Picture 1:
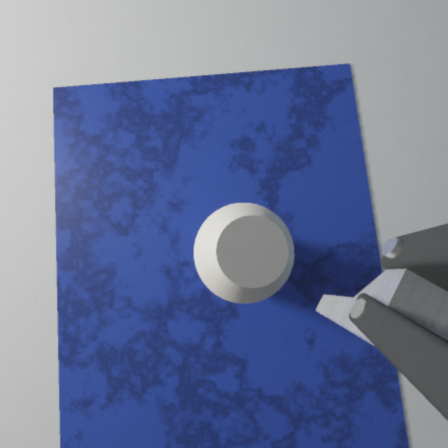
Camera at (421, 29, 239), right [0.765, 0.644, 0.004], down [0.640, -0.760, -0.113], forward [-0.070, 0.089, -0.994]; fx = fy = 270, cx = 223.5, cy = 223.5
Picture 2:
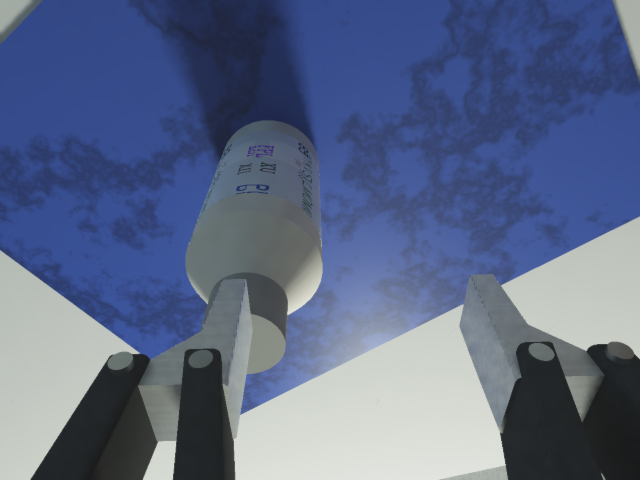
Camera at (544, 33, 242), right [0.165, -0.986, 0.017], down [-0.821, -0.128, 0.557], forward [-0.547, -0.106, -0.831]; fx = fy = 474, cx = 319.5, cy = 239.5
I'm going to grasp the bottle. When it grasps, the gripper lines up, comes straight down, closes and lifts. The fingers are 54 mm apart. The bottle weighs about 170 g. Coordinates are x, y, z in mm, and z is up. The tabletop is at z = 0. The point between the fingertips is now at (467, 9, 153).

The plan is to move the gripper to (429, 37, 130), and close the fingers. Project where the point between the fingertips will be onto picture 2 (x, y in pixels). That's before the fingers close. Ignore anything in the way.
(242, 335)

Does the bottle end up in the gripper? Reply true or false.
true

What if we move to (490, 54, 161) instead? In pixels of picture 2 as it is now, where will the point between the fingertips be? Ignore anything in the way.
(161, 221)

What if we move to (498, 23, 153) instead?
(322, 189)
